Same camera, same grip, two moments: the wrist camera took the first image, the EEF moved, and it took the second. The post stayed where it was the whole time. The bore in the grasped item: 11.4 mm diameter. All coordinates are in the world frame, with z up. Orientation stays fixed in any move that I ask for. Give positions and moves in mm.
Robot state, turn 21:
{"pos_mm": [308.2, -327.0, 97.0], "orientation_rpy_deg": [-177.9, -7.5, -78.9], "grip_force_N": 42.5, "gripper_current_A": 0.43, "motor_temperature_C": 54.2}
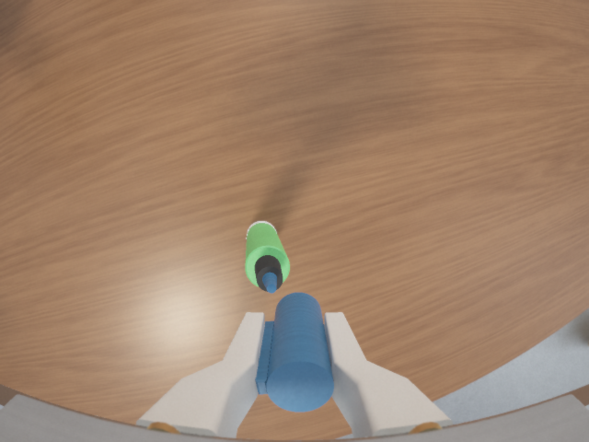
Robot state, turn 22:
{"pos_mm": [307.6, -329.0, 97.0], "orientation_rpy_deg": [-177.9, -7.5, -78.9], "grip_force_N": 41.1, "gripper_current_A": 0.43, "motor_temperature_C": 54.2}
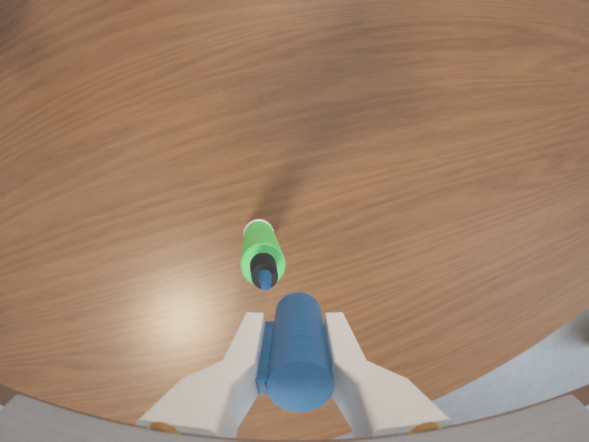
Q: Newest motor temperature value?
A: 54.2 C
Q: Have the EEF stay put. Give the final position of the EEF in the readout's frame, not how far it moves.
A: [307.6, -329.0, 97.0]
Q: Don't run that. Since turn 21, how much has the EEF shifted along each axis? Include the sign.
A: [-0.6, -2.0, 0.0]
